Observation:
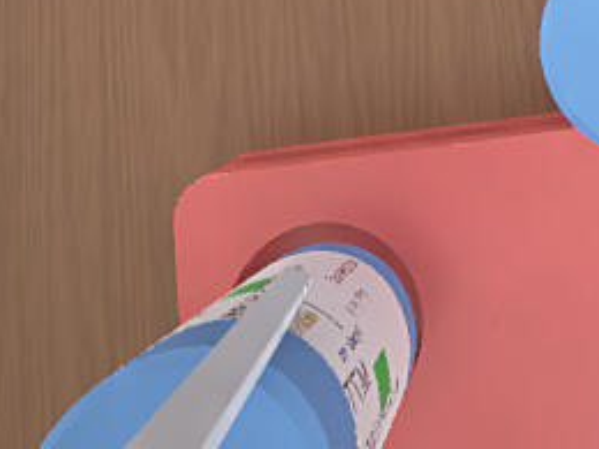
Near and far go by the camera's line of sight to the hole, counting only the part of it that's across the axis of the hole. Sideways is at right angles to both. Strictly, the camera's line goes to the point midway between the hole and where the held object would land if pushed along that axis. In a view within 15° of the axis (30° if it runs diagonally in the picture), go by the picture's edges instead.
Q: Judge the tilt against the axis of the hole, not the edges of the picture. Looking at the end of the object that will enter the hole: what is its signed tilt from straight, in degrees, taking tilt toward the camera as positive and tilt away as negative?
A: -12°

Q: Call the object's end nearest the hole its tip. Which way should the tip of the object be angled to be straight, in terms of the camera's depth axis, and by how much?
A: Toward the camera, 12°

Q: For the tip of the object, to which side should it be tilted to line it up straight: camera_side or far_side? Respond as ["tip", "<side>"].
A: ["tip", "camera_side"]

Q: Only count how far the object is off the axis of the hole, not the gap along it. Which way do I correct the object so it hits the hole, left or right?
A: left

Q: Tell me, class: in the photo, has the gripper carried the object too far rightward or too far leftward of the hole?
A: It has carried it too far rightward.

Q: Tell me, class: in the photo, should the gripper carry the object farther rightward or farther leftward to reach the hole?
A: It should carry it farther leftward.

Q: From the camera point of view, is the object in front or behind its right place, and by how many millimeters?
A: In front, 4 mm

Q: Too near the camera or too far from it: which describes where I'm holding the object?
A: Too near the camera.

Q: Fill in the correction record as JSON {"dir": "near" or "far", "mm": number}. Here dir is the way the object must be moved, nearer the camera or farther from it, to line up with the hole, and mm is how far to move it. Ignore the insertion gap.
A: {"dir": "far", "mm": 4}
